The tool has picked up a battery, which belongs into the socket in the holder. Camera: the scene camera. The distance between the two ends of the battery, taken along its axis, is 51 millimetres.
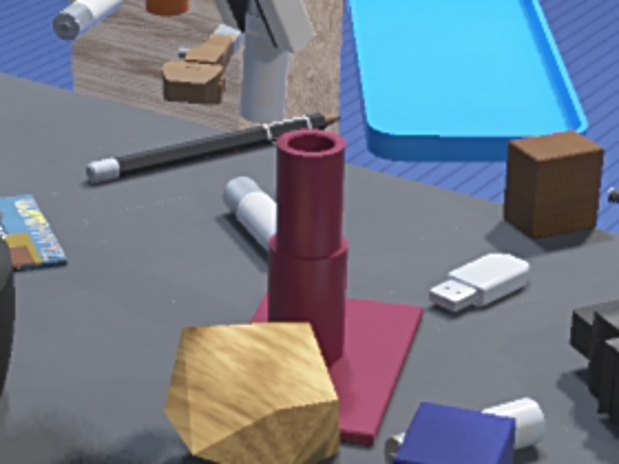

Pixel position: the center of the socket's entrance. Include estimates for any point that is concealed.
[311, 142]
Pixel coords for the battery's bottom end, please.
[261, 115]
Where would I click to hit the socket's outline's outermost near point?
[311, 151]
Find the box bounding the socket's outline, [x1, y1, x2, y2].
[287, 133, 335, 151]
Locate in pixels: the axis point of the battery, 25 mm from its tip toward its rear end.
[267, 40]
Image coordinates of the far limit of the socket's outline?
[311, 133]
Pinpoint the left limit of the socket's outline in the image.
[287, 141]
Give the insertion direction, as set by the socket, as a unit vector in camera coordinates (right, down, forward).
[0.00, 0.89, 0.46]
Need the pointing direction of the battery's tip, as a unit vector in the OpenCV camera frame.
[-0.05, 0.89, 0.45]
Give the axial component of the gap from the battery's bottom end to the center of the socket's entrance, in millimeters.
7 mm
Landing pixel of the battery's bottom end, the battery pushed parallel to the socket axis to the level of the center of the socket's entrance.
[261, 136]
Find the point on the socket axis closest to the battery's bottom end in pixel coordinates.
[311, 121]
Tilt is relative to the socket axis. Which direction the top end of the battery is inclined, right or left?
It is inclined to the right.
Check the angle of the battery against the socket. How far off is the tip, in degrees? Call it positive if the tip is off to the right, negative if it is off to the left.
-3°
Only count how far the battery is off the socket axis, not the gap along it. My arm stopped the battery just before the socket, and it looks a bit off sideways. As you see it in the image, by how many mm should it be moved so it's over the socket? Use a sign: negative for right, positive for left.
-16 mm
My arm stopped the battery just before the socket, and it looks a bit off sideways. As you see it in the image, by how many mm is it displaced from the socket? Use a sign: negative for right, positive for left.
+16 mm
